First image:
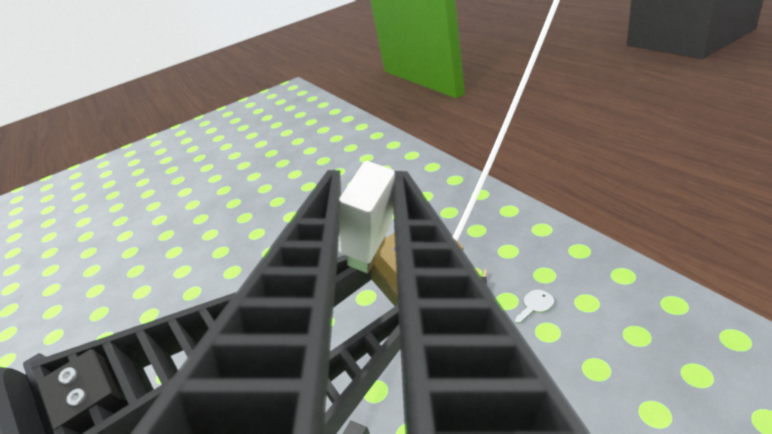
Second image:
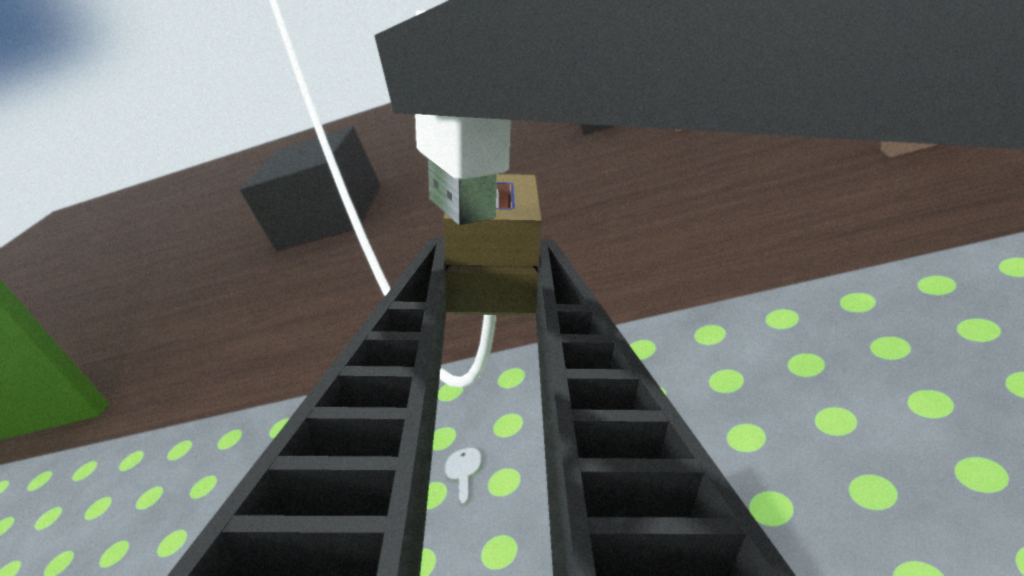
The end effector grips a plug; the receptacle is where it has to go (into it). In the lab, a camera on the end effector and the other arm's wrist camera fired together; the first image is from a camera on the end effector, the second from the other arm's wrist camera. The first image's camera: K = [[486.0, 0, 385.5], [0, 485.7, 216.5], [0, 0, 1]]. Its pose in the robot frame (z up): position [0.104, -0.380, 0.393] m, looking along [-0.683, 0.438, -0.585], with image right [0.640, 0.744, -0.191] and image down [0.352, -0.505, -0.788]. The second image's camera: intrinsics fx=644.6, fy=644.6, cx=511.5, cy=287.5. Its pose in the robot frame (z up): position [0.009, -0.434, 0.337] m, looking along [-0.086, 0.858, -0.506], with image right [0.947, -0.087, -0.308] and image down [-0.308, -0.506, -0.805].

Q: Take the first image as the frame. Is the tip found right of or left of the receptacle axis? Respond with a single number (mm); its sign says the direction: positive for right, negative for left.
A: -17.3
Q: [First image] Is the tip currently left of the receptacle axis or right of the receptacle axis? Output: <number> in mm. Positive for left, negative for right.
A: 17.3
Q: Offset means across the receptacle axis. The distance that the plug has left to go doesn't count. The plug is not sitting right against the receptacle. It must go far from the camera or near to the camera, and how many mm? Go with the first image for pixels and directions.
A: Far from the camera, by 7.8 mm.
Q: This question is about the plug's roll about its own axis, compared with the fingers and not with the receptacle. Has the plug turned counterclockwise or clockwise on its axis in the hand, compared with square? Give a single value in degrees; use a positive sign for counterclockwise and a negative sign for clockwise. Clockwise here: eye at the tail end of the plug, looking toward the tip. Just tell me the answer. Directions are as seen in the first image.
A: -25
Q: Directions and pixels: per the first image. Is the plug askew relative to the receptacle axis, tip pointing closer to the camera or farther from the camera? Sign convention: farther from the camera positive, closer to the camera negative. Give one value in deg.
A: 0
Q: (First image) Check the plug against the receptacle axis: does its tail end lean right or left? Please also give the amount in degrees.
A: 0°
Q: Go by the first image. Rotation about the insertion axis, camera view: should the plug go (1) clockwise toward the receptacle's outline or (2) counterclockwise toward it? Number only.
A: 1
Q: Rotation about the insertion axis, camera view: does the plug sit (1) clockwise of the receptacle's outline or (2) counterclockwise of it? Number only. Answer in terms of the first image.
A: 2
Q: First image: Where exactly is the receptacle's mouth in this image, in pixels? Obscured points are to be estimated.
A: (418, 246)
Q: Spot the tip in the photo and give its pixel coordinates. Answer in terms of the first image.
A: (366, 253)
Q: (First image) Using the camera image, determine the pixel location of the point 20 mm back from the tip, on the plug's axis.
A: (367, 216)
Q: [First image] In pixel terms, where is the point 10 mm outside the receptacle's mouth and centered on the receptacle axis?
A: (420, 229)
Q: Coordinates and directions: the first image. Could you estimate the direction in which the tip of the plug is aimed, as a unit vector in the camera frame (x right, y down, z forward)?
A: [-0.04, 0.62, 0.78]
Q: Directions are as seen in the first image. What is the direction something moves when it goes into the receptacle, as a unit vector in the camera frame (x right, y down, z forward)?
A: [-0.04, 0.62, 0.78]
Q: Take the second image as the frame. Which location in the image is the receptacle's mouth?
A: (493, 195)
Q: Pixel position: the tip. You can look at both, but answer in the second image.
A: (461, 208)
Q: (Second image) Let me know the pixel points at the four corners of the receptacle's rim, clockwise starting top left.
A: (475, 182), (510, 183), (512, 208), (473, 207)
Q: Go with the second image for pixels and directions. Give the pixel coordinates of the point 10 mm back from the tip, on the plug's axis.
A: (461, 158)
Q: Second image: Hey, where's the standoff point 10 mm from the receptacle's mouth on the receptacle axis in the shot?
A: (493, 150)
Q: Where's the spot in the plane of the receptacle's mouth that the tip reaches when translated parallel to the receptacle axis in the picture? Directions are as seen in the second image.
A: (462, 229)
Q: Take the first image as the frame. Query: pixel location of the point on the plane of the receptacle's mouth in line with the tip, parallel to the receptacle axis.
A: (366, 261)
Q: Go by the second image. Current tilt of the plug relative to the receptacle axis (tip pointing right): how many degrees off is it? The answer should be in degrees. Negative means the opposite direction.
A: 0
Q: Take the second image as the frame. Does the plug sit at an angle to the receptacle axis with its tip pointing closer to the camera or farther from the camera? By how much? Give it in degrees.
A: 0°
